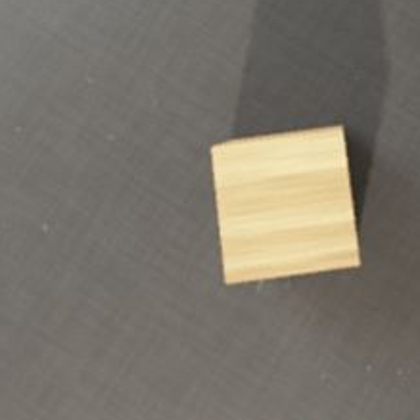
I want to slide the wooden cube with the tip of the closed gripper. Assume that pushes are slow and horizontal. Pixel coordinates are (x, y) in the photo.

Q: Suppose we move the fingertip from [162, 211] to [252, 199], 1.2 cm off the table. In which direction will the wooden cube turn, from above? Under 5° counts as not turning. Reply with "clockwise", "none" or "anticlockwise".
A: none

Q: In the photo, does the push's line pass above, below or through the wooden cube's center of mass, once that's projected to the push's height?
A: Through it

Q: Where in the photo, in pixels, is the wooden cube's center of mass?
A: [289, 197]
